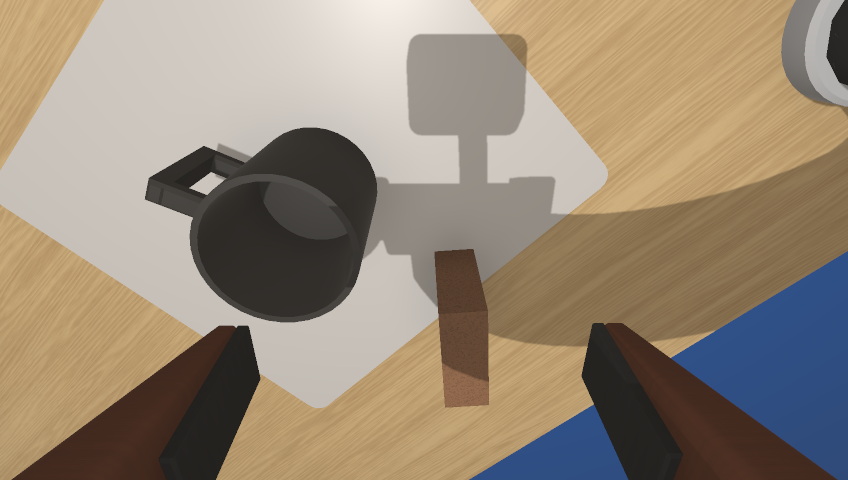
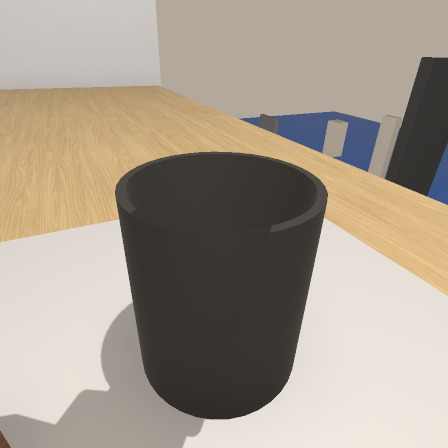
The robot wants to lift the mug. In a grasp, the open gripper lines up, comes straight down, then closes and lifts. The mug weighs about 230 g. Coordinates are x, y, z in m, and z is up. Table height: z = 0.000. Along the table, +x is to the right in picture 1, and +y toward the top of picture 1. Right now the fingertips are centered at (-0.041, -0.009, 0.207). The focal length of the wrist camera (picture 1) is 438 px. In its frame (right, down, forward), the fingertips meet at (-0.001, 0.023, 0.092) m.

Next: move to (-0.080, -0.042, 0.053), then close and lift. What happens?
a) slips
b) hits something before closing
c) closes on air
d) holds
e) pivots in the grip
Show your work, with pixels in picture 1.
Open fingertips: (288, 211) and (412, 211)
Their height above the table: 0.053 m
Way in: clear.
The fingers overlap it by 0.040 m from their tips.
Width at the pads: 0.005 m
Once gripped, the pads press on it head-on.
Weight: about 230 g
Center of mass: (292, 207), 0.044 m horizontally from the middle of where it's gripped
The pads can hold that.
Answer: d
